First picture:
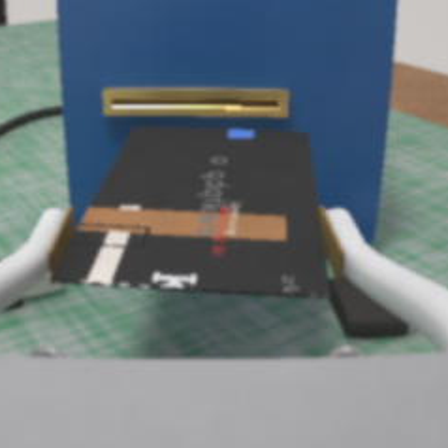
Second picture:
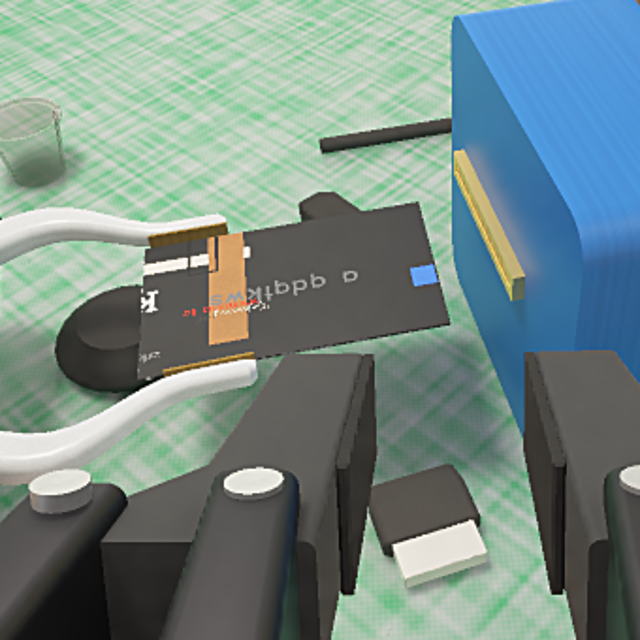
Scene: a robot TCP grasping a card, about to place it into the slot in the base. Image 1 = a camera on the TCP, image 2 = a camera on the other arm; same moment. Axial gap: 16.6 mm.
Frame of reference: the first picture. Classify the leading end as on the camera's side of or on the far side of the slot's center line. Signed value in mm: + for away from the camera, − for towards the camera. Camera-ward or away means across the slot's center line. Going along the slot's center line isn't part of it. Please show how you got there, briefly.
The first picture: leading end at (220,129), slot at (195,103)
The second picture: leading end at (433,259), slot at (480,221)
Let g be the gap along the axis, d the offset away from the first picture's camera, and s the offset to the right in the first picture
s ≈ 8.3 mm
In the first picture it looks 7.2 mm out along the axis: 0.25 g + 0.96 d - 0.08 s = 7.2
In the second picture it looks 15.4 mm out along the axis: 0.97 g + 0.16 d - 0.17 s = 15.4
Solving: g = 16.7 mm, d = 3.8 mm
Answer: 3.8

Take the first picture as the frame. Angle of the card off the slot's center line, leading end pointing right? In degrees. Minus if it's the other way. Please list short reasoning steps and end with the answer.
Leading end at (220,129)
50 mm back along its center line: (205,203)
If it were straight, that would be at (221,191)
The difference has a component of 16.2 px left
At about 4.23 px/mm, that's 16.2 / 4.23 = 3.8 mm
Its back end leans asin(3.8 / 50) = 4° that way, so its leading end points right
Answer: 4

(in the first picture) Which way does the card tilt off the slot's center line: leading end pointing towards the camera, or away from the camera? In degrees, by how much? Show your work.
If it were straight, the card would be seen about 17° from end-on
It's seen about 21° from end-on
Its back end leans 21 - 17 = 4° away from the camera, so its leading end points towards the camera
Answer: 4° towards

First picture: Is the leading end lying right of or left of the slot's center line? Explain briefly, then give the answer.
Leading end at (220,129), slot at (195,103)
Gap along the axis ≈ 16.6 mm
Pushed straight in, it lands at (220,115)
Its miss has a component of 25.1 px right
Scale that way ≈ 3.01 px/mm
Offset = 25.1 / 3.01 = 8.3 mm
Answer: right
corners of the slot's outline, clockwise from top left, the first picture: (111,99), (279,100), (279,108), (112,107)
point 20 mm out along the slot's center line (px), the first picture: (193,119)
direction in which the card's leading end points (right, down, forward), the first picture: [0.11, -0.46, 0.88]
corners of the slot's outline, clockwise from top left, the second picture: (455,164), (509,279), (508,286), (455,171)
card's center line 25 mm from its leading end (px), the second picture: (349,274)
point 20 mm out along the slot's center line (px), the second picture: (415,233)
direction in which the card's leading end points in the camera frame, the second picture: [0.98, -0.18, 0.05]
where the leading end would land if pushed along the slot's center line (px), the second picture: (488,248)

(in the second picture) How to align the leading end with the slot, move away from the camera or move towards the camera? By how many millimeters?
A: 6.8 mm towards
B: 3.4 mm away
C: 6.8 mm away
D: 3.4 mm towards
B
